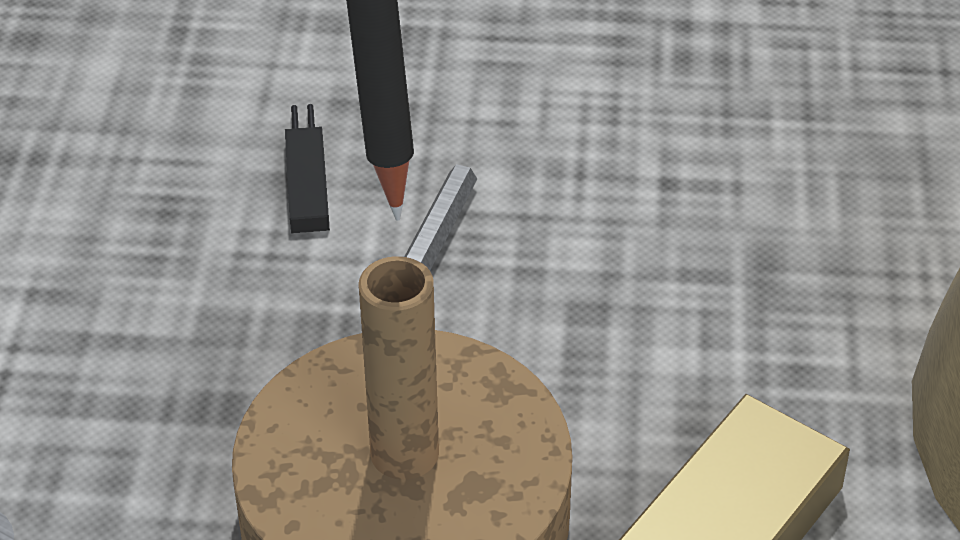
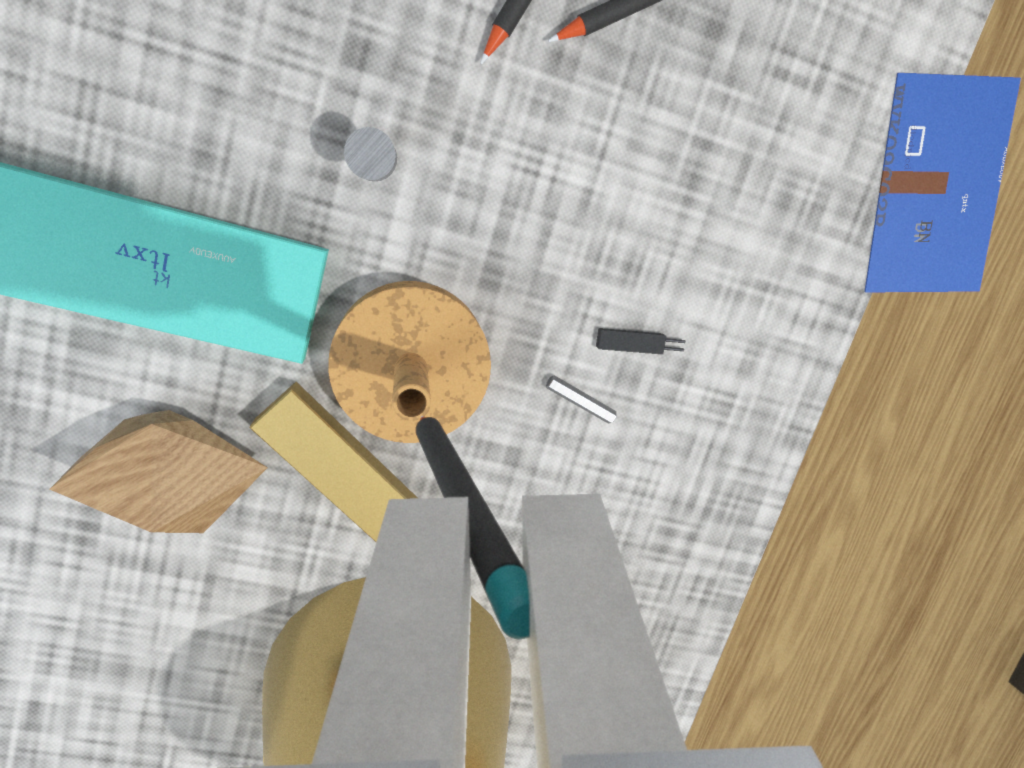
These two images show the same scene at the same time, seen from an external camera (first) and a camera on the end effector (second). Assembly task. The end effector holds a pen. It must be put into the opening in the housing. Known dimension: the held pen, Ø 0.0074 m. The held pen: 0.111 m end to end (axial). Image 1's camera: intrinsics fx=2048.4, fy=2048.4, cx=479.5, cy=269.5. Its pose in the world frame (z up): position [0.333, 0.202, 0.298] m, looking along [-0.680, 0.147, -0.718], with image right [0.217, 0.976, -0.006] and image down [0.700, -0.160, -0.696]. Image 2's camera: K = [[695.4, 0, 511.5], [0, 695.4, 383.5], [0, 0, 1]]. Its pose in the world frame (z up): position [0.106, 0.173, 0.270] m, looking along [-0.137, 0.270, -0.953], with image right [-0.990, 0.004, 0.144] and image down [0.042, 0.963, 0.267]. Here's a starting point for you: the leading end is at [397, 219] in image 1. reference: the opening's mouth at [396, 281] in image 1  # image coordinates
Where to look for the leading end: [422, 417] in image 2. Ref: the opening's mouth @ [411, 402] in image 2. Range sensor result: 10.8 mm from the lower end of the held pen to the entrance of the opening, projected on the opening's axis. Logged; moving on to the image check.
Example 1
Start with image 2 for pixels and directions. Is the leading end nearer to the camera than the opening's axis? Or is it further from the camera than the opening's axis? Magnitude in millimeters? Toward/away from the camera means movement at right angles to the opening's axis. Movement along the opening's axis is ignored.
Further, 1.3 mm
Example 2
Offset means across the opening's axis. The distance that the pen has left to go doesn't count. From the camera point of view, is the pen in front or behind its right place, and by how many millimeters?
Behind, 1.3 mm
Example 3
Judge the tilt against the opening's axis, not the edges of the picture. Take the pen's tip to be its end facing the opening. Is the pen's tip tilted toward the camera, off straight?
No.
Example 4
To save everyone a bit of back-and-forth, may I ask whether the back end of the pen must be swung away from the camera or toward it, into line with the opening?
Away
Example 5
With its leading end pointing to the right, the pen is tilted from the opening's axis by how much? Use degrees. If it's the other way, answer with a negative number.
-6.7
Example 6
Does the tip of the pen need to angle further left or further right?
Further right
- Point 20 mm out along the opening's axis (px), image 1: [391, 191]
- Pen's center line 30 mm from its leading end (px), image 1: [379, 61]
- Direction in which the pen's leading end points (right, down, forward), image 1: [0.07, 0.77, 0.64]
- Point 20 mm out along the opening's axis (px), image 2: [412, 423]
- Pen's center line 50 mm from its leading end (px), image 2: [451, 475]
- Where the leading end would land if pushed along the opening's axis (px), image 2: [421, 406]
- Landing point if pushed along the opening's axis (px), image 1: [400, 267]
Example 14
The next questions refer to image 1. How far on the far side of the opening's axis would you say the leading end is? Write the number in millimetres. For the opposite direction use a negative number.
3.1
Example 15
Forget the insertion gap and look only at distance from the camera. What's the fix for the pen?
Move it toward the camera.
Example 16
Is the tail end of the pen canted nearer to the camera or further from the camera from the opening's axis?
Further
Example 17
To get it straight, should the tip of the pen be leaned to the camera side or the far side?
Lean it 6.3° to the far side.
